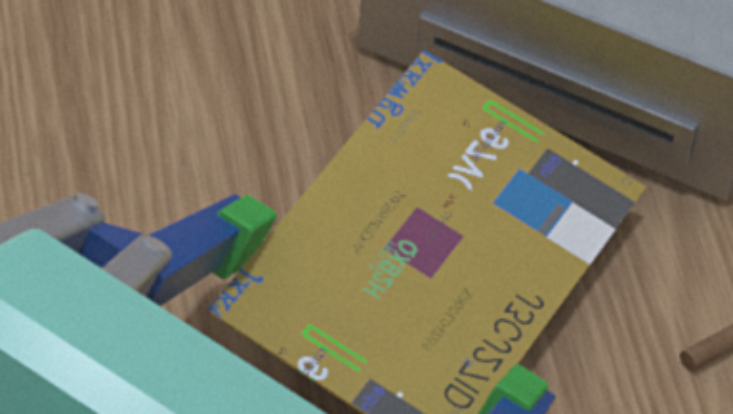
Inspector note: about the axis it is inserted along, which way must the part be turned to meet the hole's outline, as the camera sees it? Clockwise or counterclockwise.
counterclockwise
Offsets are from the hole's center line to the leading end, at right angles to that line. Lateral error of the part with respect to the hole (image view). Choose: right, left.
Right
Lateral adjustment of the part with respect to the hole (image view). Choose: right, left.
Left
